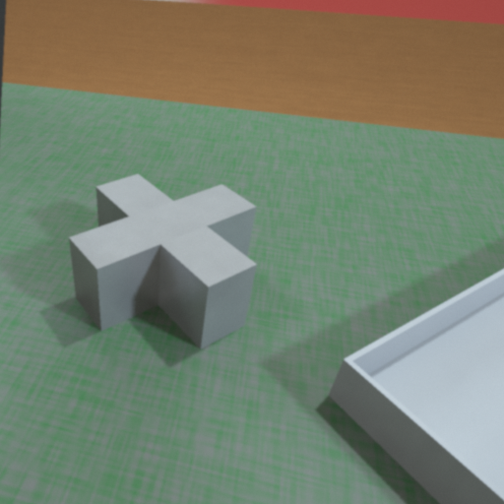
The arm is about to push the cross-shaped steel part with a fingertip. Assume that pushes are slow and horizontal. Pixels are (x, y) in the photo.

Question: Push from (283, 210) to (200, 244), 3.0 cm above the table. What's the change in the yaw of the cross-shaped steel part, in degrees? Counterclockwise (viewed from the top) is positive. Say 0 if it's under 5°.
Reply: -17

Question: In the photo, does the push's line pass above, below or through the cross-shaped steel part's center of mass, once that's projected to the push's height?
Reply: Below it

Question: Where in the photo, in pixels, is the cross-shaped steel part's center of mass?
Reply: (166, 252)

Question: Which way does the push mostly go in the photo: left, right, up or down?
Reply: left
